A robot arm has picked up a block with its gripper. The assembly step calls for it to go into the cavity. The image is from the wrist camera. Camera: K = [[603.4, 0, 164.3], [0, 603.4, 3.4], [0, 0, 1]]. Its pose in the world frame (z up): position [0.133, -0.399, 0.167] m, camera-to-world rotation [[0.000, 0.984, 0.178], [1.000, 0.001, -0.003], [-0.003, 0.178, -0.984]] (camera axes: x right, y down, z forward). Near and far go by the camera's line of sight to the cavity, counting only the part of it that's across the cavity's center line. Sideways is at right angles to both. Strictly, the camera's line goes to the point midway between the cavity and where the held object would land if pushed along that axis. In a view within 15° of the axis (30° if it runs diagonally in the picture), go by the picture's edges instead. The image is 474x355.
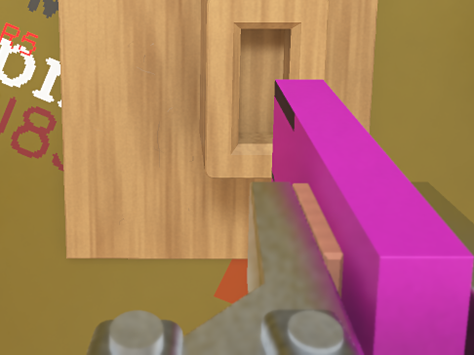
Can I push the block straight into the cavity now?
Yes. It's lined up and straight, so guide it straight in.

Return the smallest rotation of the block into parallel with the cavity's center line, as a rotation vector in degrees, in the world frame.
[0, 0, 0]

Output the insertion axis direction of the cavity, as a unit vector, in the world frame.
[0.00, 0.00, -1.00]

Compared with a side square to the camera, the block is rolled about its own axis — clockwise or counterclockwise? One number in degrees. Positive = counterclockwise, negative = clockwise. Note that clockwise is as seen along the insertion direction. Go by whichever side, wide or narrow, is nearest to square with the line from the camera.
-28

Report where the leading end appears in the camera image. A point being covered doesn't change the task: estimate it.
(295, 146)

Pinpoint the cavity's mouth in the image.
(265, 90)

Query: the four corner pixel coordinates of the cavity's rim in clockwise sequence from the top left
(241, 30), (292, 30), (288, 147), (239, 147)

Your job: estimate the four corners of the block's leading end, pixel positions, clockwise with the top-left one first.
(274, 79), (322, 79), (316, 211), (270, 211)

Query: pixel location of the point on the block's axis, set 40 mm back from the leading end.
(367, 284)

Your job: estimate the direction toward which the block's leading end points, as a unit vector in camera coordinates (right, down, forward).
[0.00, -0.18, 0.98]

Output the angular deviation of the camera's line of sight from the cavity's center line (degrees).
20°

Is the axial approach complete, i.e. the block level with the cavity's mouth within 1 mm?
no

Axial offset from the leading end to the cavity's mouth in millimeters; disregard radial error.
35.1 mm

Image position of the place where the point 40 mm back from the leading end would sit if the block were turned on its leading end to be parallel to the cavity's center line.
(366, 283)

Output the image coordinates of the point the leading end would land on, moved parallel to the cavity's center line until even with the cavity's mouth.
(265, 87)
